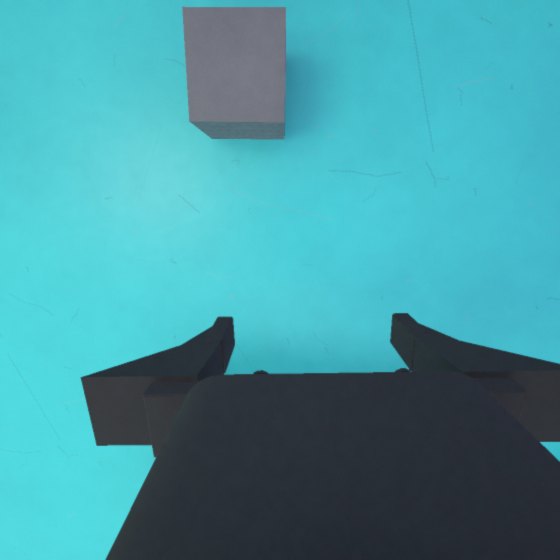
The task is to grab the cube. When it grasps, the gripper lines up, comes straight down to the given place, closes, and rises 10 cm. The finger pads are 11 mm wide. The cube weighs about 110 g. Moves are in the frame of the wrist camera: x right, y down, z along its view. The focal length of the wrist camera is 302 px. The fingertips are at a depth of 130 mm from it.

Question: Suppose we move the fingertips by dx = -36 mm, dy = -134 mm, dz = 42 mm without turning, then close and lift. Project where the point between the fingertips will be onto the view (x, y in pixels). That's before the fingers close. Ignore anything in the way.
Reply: (241, 82)

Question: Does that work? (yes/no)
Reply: yes
